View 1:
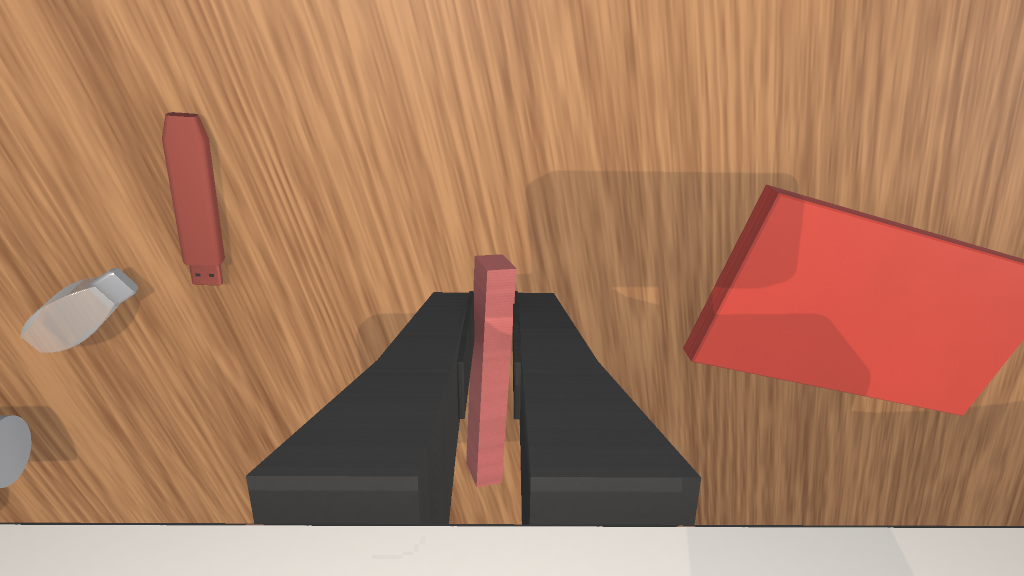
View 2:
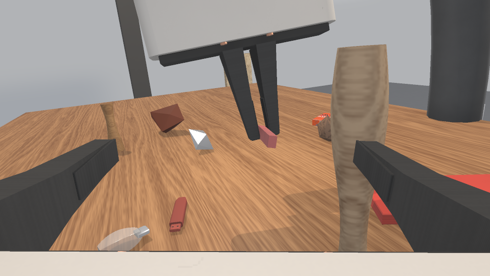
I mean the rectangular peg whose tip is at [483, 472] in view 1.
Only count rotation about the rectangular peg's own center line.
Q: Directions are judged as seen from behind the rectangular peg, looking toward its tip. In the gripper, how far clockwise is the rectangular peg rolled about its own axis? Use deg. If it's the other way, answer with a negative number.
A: -19.1

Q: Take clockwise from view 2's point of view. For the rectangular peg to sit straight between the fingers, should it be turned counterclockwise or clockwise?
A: Counterclockwise

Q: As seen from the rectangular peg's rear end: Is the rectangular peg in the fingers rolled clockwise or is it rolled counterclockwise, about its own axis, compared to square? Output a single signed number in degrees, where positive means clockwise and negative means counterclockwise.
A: -19.1
